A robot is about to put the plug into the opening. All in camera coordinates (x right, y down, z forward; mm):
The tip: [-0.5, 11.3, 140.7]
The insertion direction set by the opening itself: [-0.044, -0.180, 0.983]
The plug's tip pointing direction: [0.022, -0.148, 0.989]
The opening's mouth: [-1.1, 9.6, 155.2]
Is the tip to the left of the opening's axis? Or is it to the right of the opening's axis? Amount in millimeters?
0 mm
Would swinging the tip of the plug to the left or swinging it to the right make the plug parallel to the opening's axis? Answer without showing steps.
left
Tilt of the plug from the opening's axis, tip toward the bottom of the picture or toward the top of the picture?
down
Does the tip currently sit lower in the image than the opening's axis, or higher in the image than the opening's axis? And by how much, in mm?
1 mm higher
